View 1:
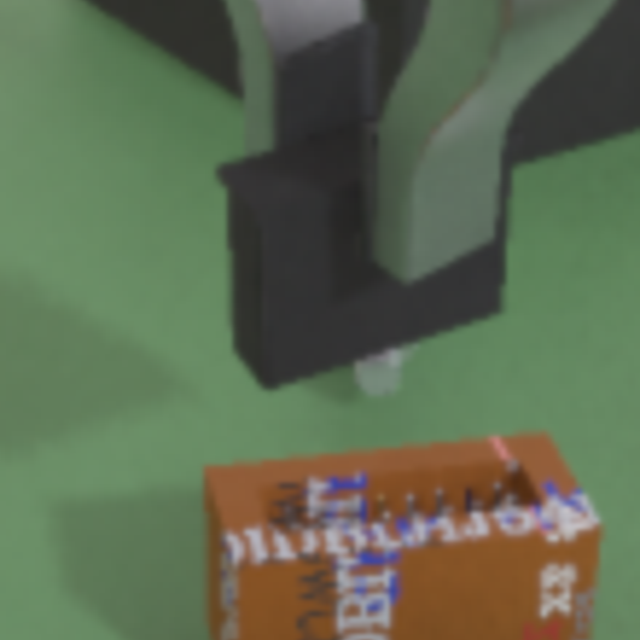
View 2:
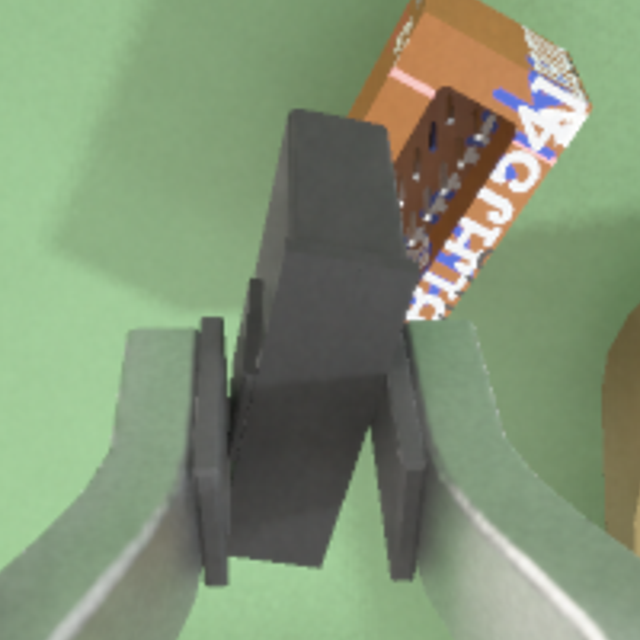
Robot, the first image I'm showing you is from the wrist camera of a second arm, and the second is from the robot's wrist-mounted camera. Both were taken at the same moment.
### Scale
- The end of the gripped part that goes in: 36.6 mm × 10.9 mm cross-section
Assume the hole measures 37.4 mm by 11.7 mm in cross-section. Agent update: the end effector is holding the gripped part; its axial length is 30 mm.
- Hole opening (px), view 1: (399, 495)
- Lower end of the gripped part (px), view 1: (368, 330)
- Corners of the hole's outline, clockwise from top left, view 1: (255, 486), (518, 458), (544, 505), (272, 535)
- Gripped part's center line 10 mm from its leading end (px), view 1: (369, 272)
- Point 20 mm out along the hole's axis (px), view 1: (404, 369)
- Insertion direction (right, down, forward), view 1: [0.00, 0.86, 0.50]
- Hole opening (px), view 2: (405, 227)
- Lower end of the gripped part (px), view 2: (304, 261)
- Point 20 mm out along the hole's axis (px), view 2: (400, 296)
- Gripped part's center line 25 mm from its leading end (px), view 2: (305, 399)
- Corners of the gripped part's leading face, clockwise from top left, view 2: (289, 105), (390, 124), (316, 387), (233, 373)
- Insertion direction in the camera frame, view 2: [0.13, -0.56, 0.82]
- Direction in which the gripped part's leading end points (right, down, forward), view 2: [0.01, -0.66, 0.75]
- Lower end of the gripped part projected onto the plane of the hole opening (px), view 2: (320, 199)
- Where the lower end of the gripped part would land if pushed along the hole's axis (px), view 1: (364, 450)

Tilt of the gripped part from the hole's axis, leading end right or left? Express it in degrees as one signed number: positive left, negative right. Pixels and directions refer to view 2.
7

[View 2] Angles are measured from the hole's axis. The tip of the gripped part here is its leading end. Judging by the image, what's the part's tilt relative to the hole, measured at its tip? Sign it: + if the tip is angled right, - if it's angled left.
-7°

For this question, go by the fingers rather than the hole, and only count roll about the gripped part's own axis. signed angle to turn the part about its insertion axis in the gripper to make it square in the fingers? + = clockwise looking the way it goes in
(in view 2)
-12°

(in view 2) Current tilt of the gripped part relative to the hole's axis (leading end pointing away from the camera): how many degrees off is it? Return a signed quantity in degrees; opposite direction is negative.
-6

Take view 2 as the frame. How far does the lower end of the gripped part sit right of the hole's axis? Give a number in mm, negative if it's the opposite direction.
-11.8

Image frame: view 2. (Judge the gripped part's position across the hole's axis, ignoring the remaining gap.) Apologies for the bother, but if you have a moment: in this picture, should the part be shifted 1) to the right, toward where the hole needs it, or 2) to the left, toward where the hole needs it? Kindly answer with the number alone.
1

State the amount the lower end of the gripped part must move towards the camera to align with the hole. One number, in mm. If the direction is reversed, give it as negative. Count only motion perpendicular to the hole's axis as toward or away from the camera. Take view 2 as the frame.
-2.3

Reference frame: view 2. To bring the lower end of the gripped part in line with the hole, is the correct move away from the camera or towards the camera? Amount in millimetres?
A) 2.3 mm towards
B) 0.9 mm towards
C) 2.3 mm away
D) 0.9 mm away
C

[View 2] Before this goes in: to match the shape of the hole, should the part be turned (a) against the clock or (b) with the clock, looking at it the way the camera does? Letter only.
b

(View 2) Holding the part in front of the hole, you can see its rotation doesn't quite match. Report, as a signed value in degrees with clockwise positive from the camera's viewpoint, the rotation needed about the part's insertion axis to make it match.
+15 degrees

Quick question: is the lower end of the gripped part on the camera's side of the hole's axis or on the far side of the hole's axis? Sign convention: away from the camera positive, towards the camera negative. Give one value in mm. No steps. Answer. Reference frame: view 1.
10.9

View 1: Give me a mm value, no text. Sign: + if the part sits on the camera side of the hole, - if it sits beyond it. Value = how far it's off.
-10.9
